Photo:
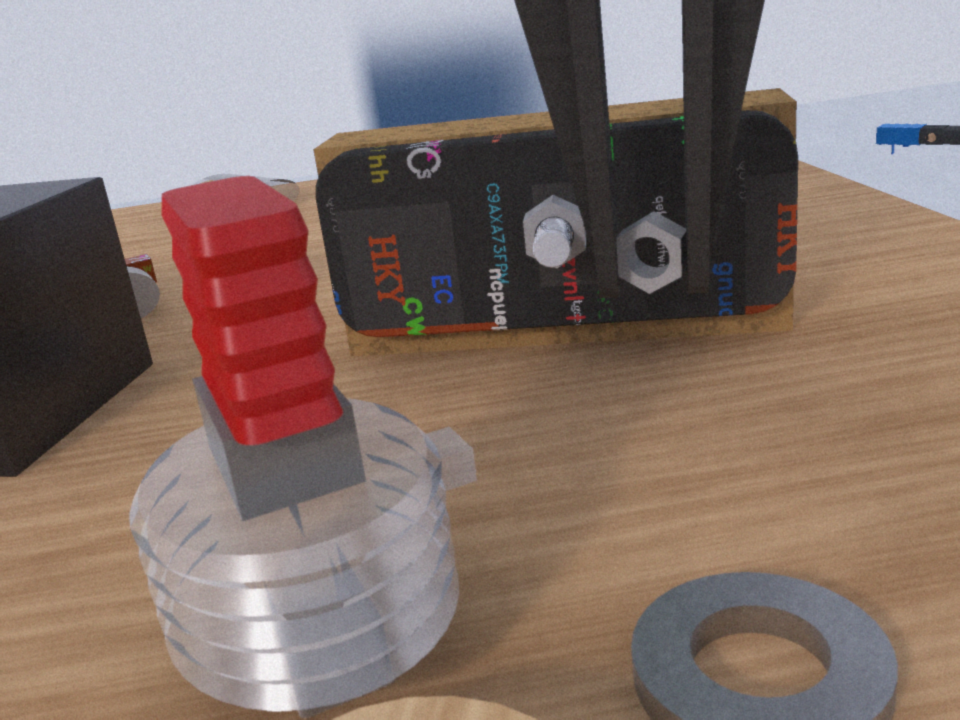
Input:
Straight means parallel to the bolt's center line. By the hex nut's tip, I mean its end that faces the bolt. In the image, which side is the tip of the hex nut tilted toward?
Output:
Right

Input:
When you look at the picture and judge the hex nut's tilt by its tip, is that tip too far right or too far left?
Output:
The tip is too far right.

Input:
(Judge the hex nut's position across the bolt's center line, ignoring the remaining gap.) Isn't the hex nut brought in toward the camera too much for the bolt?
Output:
Yes

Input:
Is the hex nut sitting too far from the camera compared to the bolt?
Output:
No

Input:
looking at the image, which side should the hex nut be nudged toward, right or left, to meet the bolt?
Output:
left

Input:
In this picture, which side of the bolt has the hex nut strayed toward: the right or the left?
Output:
It has strayed toward the right.
